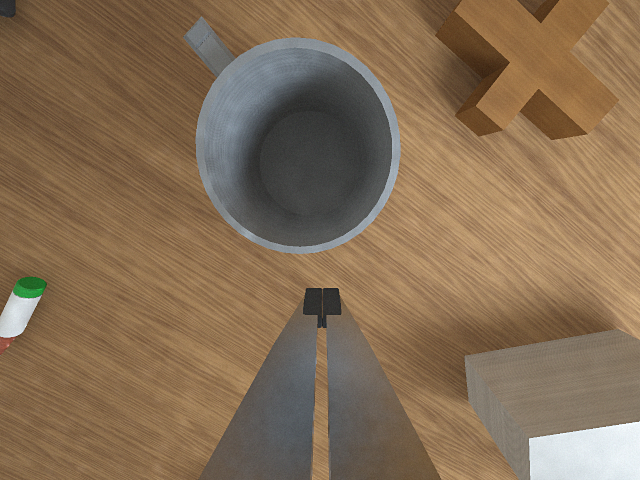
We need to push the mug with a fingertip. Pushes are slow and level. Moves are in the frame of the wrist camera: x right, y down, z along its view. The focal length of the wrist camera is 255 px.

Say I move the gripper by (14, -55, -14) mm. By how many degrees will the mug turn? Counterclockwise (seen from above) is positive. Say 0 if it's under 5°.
9

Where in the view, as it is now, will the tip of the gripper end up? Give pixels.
(344, 208)

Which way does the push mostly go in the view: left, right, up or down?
up

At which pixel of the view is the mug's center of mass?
(300, 155)

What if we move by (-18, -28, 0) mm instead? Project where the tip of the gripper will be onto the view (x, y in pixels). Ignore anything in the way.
(296, 250)

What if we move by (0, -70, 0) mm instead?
(322, 188)

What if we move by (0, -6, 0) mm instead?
(322, 284)

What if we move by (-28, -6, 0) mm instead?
(281, 283)

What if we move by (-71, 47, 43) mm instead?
(237, 338)

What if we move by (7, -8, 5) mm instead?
(332, 279)

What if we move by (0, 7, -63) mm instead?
(323, 340)
